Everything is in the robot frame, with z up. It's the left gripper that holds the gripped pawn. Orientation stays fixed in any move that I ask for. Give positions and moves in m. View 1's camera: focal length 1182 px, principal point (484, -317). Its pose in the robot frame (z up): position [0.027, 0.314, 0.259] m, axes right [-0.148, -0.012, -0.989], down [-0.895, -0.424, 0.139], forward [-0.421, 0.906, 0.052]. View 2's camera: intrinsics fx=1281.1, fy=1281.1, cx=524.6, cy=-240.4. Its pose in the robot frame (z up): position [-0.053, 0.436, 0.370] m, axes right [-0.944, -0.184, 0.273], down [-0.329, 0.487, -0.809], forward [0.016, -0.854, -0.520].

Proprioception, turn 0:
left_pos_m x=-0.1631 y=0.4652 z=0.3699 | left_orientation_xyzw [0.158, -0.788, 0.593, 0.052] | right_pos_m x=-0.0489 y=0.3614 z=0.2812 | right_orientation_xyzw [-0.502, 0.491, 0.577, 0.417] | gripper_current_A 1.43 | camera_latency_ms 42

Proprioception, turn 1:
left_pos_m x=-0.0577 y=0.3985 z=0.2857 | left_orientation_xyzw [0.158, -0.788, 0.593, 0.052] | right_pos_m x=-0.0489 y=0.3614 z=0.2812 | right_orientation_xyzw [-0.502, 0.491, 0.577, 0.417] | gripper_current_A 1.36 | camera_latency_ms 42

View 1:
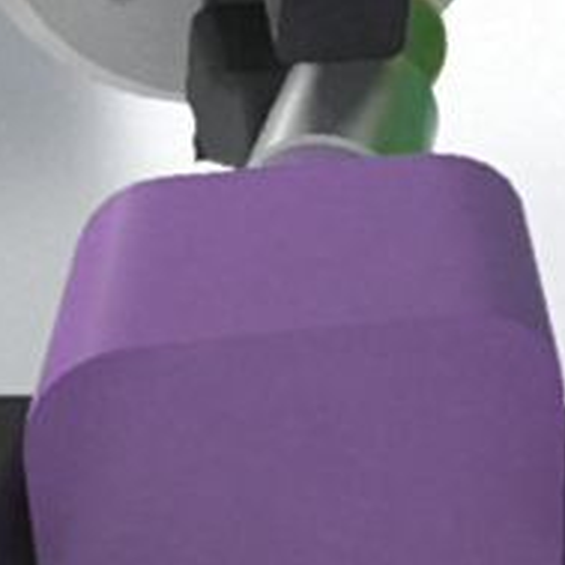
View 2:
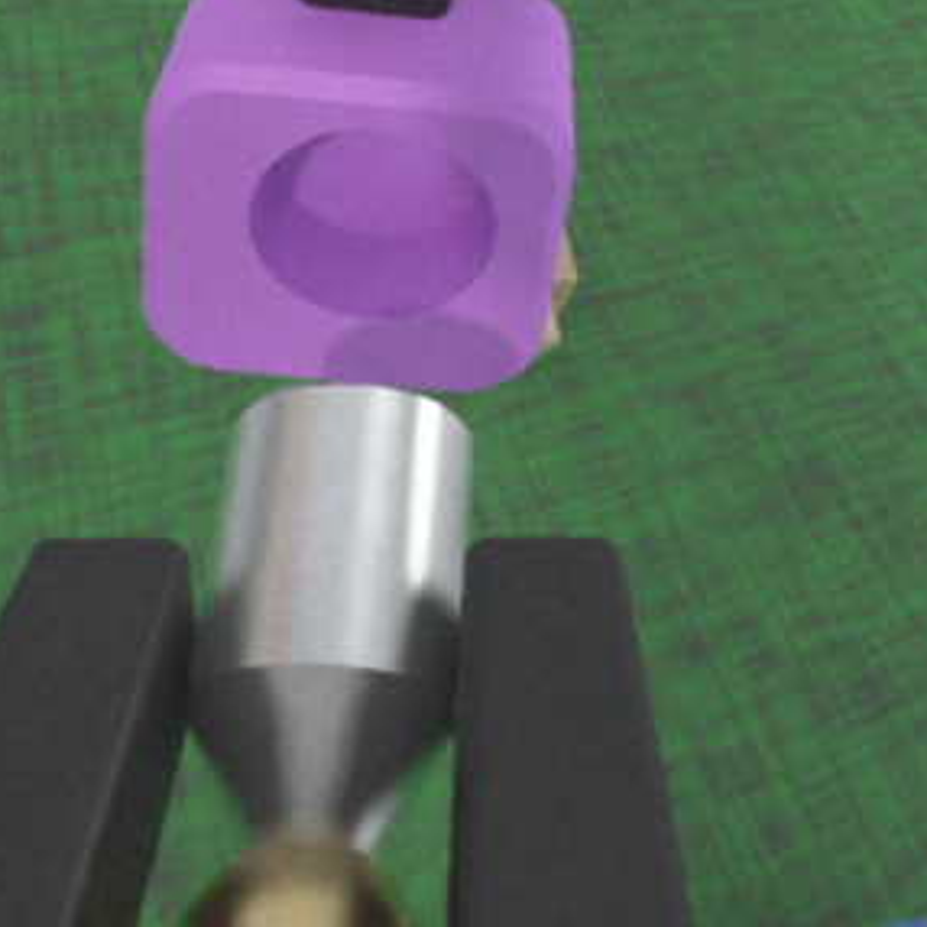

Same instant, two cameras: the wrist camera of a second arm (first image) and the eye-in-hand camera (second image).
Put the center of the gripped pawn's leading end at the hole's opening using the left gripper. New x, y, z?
x=-0.0541 y=0.3831 z=0.2868
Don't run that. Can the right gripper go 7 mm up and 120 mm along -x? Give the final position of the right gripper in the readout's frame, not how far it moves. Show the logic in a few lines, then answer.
Now at x=-0.0489 y=0.3614 z=0.2812
Move by x=-0.1200 y=0.0000 z=0.0070
x: -0.0489 - 0.1200 = -0.1689
y: 0.3614 + 0.0000 = 0.3614
z: 0.2812 + 0.0070 = 0.2882
So: x=-0.1689 y=0.3614 z=0.2882
